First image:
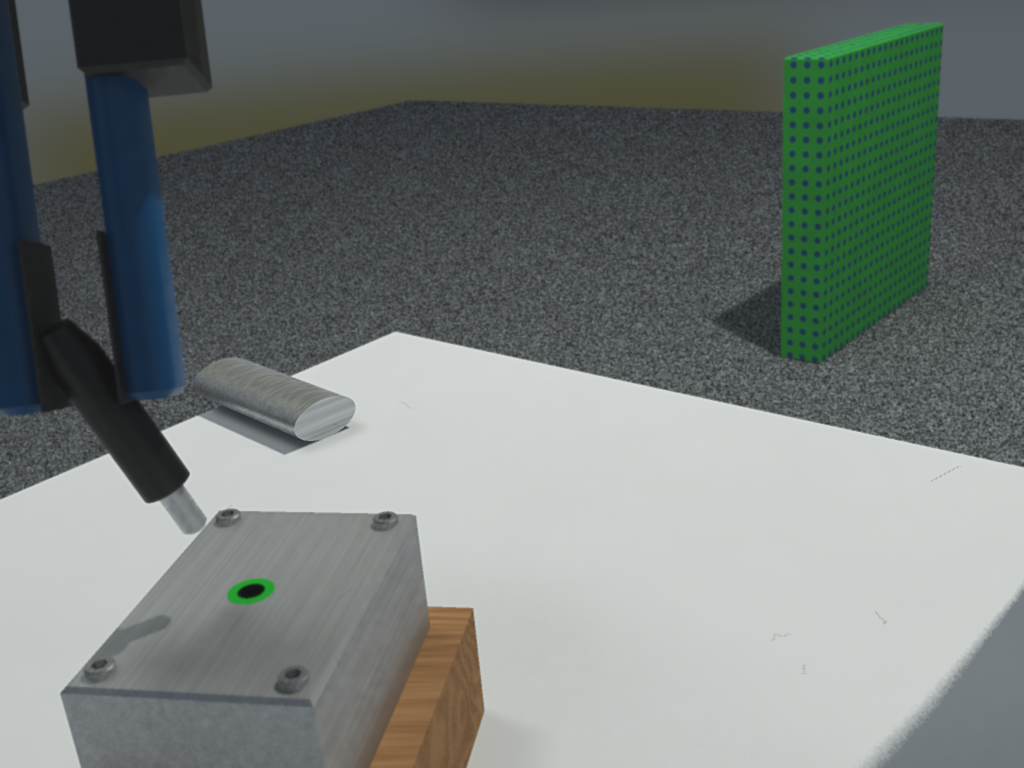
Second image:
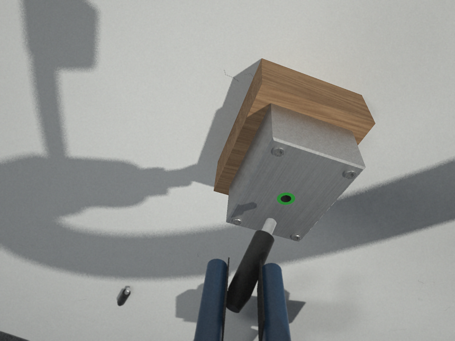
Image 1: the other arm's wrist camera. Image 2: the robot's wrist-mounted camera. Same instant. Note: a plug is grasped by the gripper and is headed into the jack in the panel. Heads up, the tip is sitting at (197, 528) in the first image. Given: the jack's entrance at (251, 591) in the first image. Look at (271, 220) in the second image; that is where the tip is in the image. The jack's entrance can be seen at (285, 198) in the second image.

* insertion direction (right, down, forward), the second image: [0.07, -0.68, 0.73]
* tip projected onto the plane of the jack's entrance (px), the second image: (271, 197)

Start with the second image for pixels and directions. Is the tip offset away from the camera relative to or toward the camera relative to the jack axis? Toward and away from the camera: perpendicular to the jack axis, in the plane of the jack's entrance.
toward

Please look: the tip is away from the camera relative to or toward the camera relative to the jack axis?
toward
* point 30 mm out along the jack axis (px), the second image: (289, 245)
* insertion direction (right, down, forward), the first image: [0.08, 0.92, 0.37]
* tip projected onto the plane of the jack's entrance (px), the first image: (211, 596)

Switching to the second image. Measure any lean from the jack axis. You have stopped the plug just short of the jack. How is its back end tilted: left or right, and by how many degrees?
Left, 21°

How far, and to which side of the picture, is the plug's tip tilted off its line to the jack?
21° to the right
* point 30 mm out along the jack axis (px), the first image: (225, 461)
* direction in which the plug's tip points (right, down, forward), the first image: [0.43, 0.81, 0.41]
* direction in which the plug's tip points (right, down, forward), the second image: [0.43, -0.64, 0.64]
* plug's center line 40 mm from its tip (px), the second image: (240, 289)
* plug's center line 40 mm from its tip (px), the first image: (81, 367)
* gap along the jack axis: 16 mm
